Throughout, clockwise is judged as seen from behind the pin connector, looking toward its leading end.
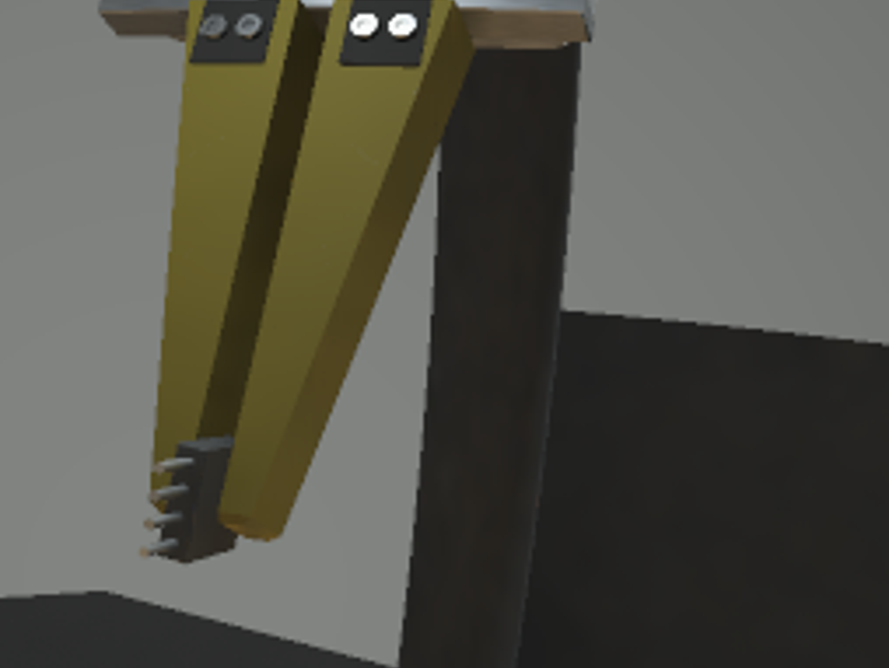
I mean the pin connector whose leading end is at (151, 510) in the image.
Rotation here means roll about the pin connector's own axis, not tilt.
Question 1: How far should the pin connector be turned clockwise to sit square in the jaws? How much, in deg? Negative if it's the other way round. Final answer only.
+7
